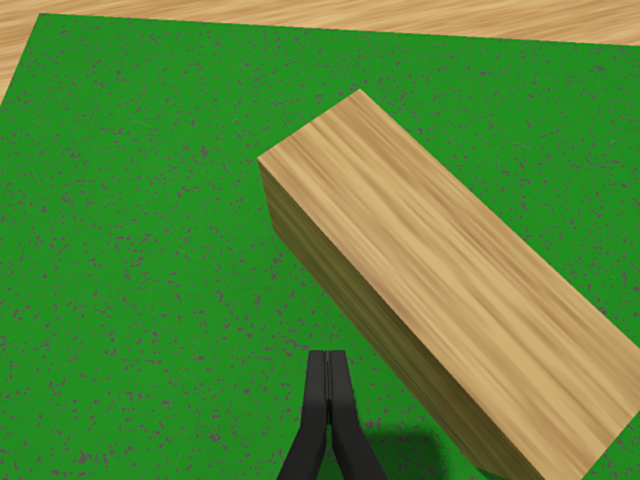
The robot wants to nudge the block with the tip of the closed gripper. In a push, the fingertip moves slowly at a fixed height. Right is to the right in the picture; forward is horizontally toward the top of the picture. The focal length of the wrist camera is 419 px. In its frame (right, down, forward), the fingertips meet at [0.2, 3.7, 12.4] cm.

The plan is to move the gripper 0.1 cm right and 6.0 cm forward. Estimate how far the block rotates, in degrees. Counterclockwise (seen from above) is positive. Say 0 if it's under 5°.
-15
